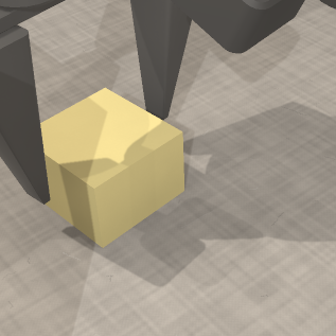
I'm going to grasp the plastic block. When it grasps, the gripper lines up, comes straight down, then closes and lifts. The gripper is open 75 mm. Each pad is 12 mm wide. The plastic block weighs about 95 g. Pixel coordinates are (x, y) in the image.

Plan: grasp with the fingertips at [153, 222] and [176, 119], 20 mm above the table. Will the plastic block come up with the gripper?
No.
